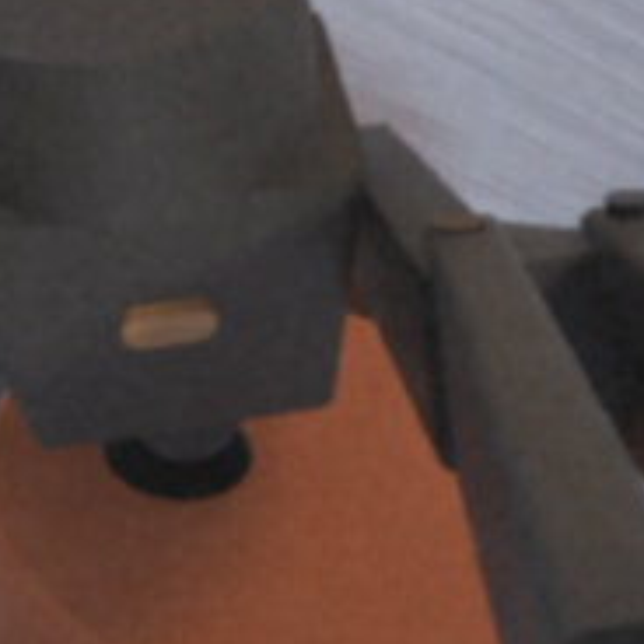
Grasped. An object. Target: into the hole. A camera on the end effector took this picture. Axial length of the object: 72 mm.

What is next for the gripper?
Tilt the object's rear end 12° right and 10° to the far side, pivoting on its leading end. Shift the object 1.4 mm left and 6.9 mm to the far side. Then slide it straight in.
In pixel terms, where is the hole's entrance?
(177,447)
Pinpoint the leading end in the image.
(190,422)
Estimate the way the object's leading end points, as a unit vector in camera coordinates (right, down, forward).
[0.11, 0.85, 0.52]
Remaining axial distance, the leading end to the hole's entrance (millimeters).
10.1 mm
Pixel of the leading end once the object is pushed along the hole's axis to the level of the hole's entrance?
(182,482)
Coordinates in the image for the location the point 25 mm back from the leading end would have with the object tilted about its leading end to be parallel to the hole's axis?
(211,263)
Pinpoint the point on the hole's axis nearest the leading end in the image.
(184,388)
